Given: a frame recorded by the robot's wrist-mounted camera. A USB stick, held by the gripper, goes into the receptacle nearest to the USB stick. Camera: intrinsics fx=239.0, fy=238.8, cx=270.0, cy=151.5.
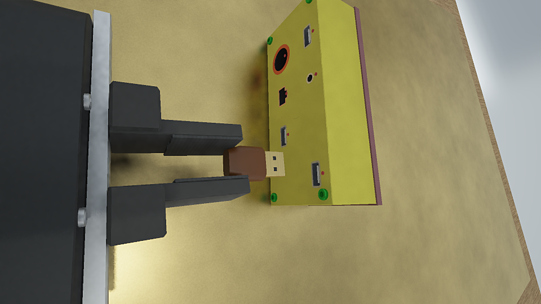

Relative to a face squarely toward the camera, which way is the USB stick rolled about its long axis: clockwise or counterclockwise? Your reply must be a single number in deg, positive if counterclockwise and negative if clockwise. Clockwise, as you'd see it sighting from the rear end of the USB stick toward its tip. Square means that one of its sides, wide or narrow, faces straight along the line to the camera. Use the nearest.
+10
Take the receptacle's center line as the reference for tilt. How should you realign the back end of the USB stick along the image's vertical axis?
Tilt it up
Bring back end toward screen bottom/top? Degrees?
Toward screen top, 3°
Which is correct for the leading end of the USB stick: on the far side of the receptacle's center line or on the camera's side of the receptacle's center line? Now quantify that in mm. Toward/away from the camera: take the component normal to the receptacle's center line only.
0 mm
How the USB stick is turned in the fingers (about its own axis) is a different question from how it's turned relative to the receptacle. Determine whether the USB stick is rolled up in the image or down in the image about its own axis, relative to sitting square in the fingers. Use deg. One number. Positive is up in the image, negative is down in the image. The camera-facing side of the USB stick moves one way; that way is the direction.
-6
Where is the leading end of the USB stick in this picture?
(281, 164)
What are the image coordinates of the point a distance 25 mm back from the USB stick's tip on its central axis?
(235, 163)
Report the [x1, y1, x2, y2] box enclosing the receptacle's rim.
[311, 162, 320, 186]
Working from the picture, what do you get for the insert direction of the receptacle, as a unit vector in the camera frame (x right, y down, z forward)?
[0.84, 0.09, 0.53]
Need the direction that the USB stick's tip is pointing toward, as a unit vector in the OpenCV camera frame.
[0.84, 0.04, 0.54]
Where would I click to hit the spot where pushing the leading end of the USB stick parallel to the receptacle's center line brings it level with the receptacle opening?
(316, 167)
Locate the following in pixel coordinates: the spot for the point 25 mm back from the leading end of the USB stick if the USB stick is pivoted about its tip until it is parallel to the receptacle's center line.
(235, 160)
